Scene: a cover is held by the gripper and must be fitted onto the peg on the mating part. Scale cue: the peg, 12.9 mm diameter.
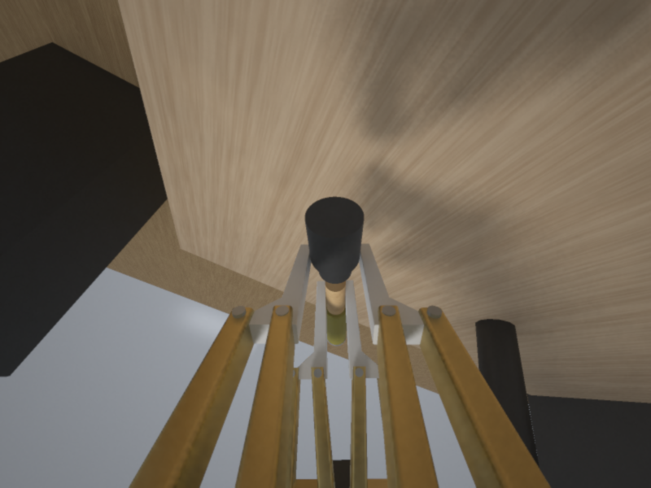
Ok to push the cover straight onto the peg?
Yes. It's lined up and straight, so push it straight on.
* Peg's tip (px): (335, 282)
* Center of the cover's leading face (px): (335, 269)
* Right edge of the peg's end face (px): (345, 282)
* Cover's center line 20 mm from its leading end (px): (334, 247)
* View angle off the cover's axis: 34°
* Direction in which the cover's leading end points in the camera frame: [0.04, 0.64, 0.77]
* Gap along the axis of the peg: 14.4 mm
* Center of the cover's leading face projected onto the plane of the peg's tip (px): (335, 282)
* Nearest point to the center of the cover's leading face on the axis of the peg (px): (335, 269)
